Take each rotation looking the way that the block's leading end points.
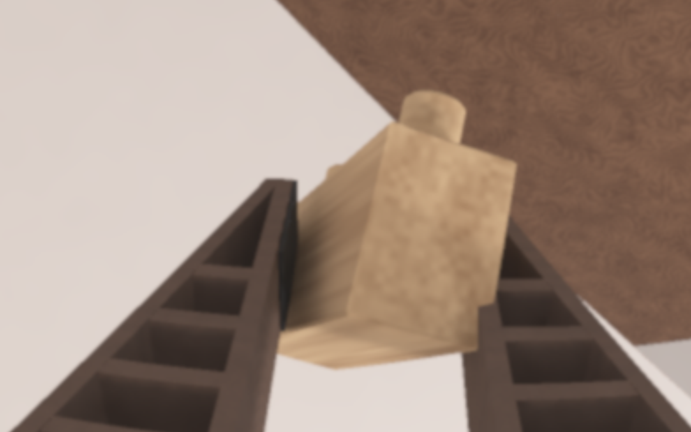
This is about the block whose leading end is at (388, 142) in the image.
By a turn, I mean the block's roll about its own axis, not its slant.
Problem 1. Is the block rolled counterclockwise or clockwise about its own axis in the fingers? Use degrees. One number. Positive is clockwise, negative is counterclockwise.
19
